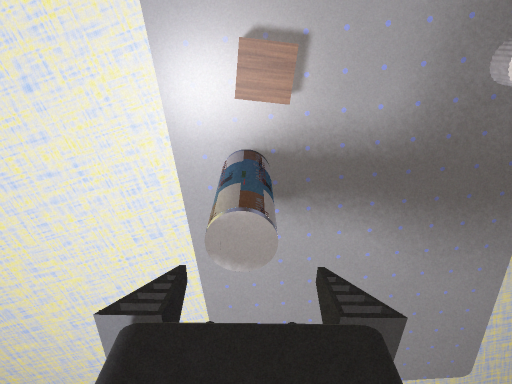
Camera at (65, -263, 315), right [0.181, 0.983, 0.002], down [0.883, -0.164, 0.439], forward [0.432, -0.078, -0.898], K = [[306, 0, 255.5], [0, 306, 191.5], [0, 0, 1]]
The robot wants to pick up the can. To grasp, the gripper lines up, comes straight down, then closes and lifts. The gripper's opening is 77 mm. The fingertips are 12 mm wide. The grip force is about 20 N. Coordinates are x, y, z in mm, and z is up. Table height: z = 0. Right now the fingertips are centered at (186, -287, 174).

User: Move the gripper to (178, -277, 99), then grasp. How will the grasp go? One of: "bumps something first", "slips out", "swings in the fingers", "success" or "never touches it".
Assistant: bumps something first
